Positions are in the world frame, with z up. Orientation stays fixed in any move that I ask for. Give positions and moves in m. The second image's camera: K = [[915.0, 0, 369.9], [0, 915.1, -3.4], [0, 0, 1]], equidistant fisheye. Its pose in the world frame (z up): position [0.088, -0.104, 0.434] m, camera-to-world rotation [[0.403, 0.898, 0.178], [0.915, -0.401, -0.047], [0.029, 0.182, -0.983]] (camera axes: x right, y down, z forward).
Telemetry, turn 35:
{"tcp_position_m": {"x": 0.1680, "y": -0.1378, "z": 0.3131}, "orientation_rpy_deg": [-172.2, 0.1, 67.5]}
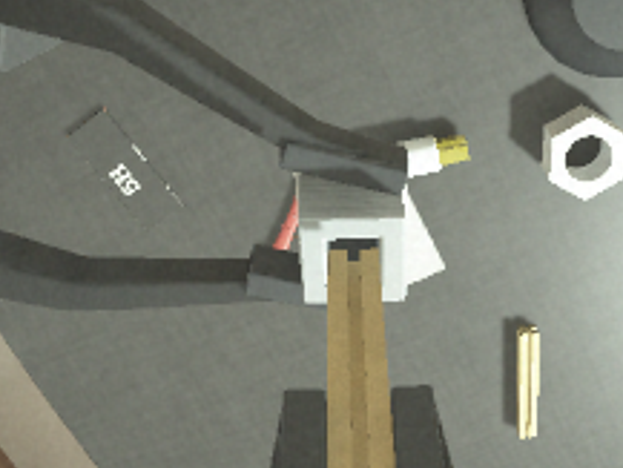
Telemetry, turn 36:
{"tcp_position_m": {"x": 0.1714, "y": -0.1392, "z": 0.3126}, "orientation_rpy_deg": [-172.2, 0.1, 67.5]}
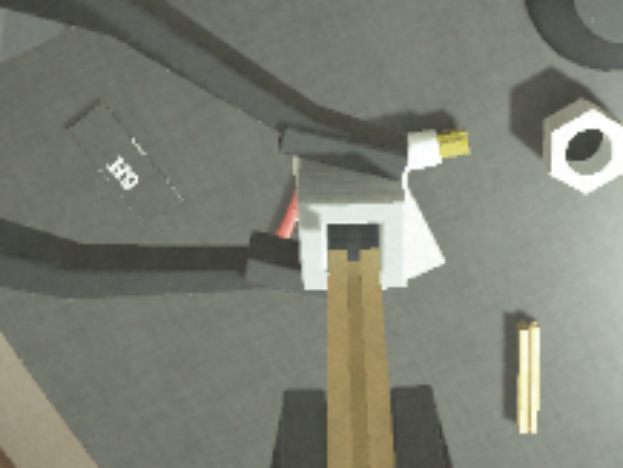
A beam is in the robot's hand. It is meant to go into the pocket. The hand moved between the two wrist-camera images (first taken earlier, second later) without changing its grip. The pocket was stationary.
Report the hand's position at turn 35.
{"x": 0.1680, "y": -0.1378, "z": 0.3131}
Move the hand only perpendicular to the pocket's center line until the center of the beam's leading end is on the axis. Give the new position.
{"x": 0.1715, "y": -0.1394, "z": 0.3126}
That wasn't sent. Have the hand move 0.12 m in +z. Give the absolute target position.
{"x": 0.1714, "y": -0.1392, "z": 0.4326}
